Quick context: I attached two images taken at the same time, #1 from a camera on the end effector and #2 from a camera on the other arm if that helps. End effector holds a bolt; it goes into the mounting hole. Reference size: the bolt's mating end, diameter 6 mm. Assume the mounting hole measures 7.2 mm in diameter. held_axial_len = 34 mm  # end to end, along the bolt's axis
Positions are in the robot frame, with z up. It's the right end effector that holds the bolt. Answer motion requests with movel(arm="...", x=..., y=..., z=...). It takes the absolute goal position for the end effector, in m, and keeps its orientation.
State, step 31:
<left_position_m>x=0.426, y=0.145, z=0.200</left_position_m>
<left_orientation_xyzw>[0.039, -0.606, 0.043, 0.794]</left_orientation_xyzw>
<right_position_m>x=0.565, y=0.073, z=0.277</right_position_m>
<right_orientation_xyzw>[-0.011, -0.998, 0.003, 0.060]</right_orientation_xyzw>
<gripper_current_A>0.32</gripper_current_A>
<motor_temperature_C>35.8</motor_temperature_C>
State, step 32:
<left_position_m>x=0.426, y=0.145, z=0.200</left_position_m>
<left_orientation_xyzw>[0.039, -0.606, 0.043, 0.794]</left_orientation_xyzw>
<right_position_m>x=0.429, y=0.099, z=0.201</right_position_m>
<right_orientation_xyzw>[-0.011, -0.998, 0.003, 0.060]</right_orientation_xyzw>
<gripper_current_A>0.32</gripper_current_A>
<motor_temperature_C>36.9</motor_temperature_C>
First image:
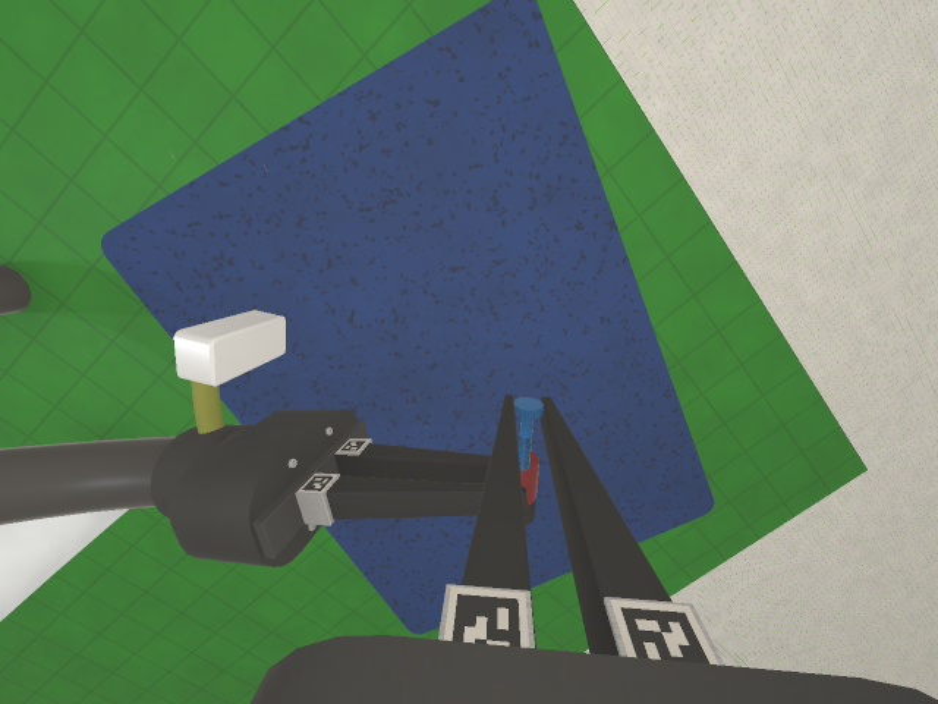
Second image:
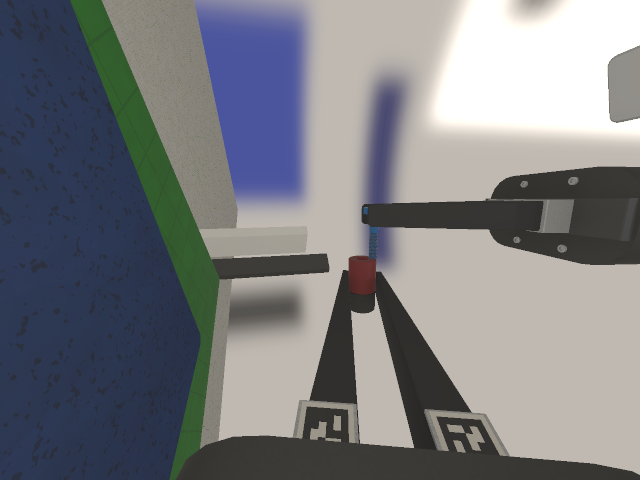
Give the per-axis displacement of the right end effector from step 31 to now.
x=-0.136, y=0.026, z=-0.076
